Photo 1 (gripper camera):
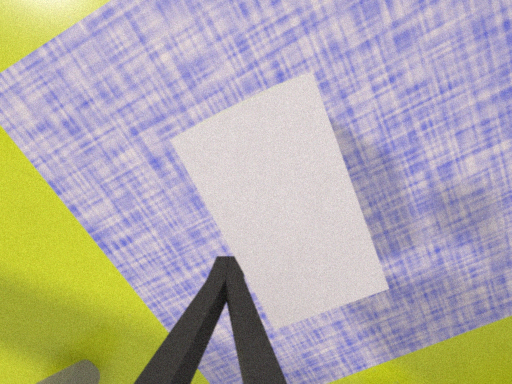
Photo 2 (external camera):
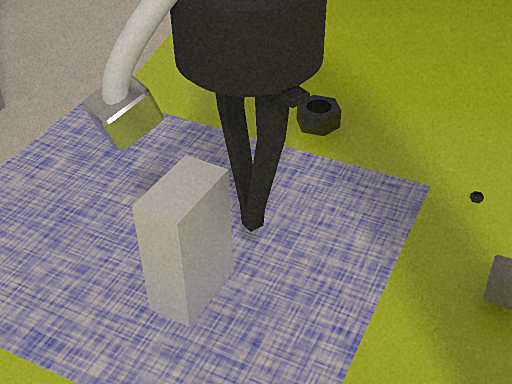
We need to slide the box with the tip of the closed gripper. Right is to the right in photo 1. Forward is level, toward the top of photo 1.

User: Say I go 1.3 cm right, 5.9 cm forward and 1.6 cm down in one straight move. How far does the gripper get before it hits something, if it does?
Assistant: About 0.4 cm
